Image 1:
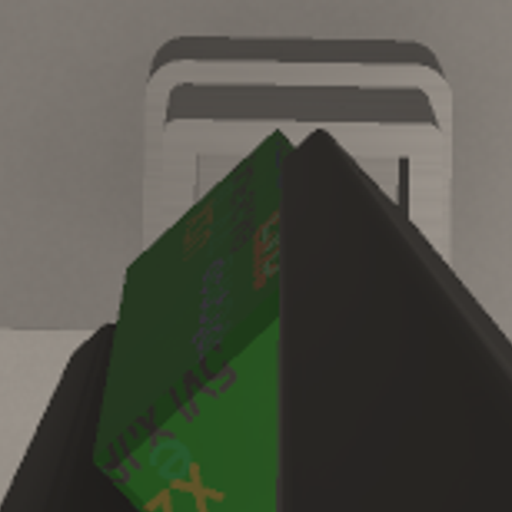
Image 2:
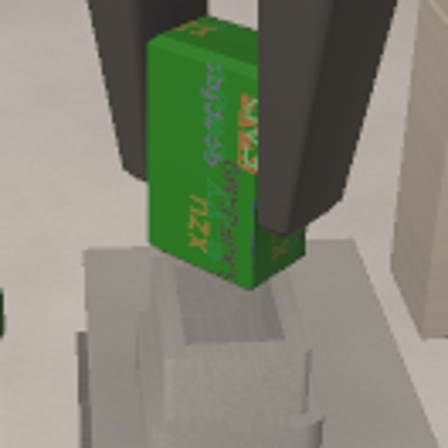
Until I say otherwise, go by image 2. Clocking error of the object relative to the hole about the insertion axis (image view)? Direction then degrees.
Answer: CCW 44.0 deg
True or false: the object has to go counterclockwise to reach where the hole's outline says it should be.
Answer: False.
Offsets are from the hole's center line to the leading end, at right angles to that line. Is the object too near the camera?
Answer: No
